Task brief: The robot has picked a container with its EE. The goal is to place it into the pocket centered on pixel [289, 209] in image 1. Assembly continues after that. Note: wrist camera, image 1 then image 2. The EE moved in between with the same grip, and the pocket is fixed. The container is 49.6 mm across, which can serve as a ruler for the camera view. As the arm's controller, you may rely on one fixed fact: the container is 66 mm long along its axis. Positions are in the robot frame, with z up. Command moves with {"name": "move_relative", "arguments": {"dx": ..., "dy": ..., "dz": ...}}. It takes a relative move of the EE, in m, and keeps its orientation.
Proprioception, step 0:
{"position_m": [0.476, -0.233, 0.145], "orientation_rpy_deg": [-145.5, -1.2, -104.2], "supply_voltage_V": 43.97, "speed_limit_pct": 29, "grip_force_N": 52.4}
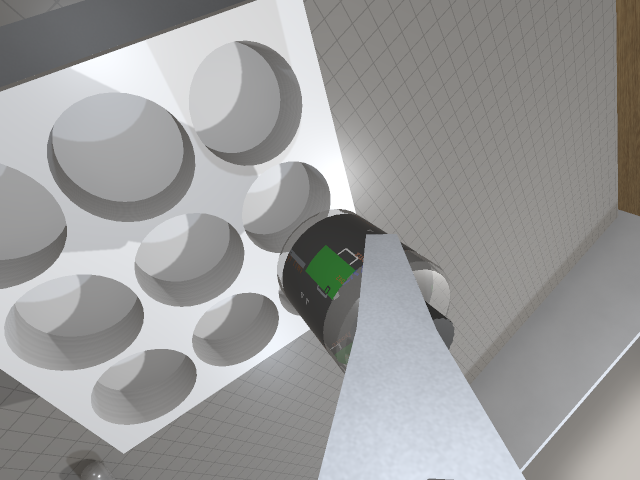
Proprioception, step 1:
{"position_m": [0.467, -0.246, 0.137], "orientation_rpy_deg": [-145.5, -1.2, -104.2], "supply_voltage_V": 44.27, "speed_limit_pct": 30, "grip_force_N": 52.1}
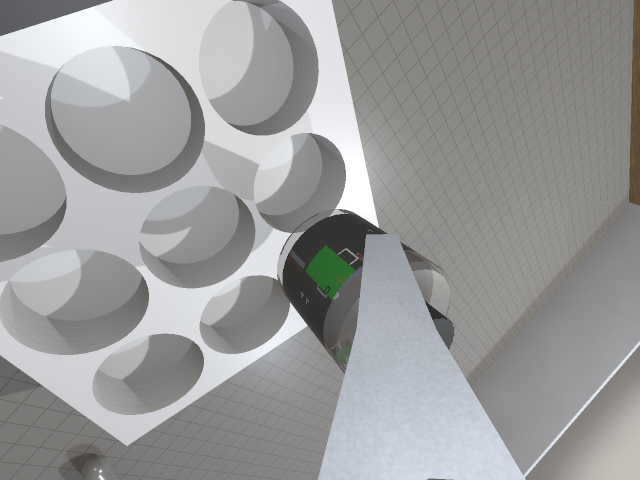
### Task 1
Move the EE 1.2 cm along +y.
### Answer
{"name": "move_relative", "arguments": {"dx": 0.000, "dy": 0.012, "dz": 0.000}}

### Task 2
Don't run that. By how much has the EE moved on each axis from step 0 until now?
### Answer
[-0.009, -0.013, -0.008]
